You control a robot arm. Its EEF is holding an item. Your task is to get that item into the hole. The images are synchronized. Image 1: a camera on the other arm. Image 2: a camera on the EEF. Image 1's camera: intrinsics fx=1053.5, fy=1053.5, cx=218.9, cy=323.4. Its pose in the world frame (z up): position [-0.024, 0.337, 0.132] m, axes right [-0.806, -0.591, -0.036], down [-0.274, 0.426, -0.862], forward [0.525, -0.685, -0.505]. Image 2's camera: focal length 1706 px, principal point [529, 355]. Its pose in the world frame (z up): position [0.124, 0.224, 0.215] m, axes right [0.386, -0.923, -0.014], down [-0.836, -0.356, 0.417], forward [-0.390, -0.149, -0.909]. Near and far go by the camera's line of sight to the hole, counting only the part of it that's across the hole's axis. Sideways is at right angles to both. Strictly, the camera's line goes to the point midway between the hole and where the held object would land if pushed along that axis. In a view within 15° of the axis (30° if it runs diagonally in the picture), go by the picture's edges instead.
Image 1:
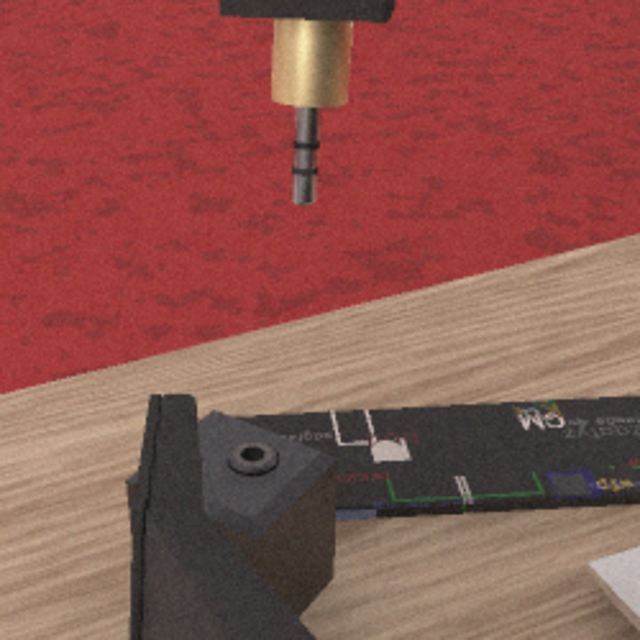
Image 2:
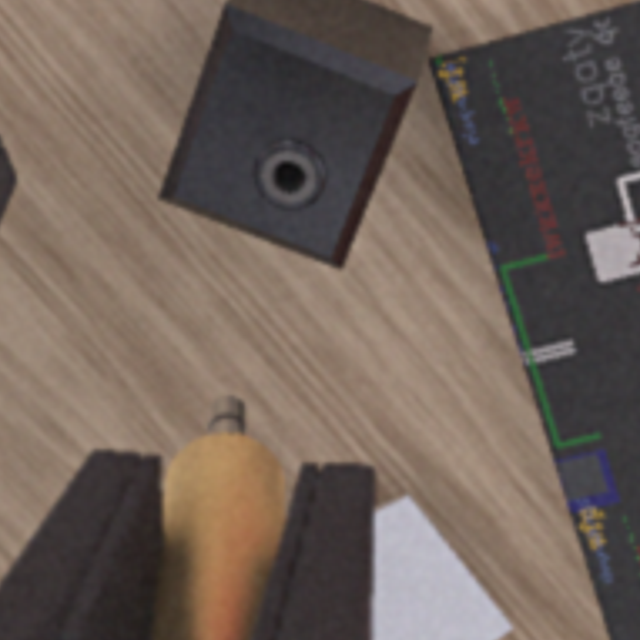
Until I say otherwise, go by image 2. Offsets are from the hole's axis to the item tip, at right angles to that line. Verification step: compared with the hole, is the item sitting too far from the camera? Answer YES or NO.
YES
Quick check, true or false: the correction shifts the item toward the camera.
True
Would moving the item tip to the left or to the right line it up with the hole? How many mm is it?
Left, 3 mm
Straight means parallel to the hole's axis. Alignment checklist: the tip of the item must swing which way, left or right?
right
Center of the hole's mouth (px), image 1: [252, 454]
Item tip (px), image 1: [303, 203]
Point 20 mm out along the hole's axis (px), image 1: [250, 347]
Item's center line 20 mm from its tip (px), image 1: [311, 53]
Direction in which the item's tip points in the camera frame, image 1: [-0.02, 0.93, 0.37]
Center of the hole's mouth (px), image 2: [289, 177]
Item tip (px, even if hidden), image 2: [228, 409]
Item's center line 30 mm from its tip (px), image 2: [222, 587]
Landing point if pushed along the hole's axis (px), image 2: [293, 241]
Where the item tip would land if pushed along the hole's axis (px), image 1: [302, 459]
